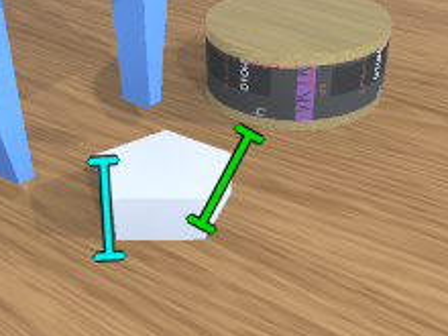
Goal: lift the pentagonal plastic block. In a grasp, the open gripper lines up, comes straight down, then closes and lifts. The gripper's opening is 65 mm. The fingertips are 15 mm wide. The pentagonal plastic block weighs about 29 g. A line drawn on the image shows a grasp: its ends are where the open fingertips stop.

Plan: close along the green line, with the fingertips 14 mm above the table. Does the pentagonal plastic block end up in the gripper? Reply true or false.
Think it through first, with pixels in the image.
Open fingertips: (201, 224) and (249, 133)
Way in: clear.
The fingers overlap it by 4 mm from their tips.
Width at the pads: 34 mm
Once gripped, the pads press on it about 20° from head-on.
Weight: about 29 g
Center of mass: (162, 186), 20 mm horizontally from the middle of where it's gripped
The pads can hold that.
Answer: true
